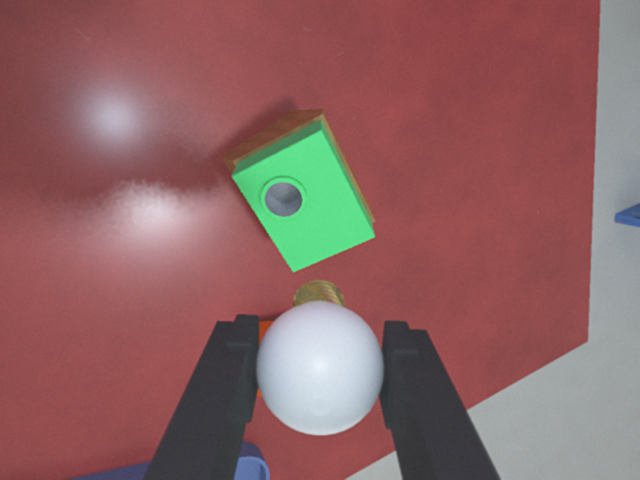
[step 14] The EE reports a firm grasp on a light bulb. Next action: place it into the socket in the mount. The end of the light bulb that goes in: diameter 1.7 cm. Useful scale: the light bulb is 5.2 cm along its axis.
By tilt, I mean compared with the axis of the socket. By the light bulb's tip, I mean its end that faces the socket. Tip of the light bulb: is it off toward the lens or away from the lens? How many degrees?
Away from the lens, 12°

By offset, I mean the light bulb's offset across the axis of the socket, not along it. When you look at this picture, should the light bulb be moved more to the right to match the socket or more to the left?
left

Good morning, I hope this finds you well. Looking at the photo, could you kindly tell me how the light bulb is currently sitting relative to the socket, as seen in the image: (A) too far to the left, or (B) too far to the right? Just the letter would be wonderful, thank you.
B

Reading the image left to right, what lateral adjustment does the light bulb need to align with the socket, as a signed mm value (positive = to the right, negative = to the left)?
-16.7 mm
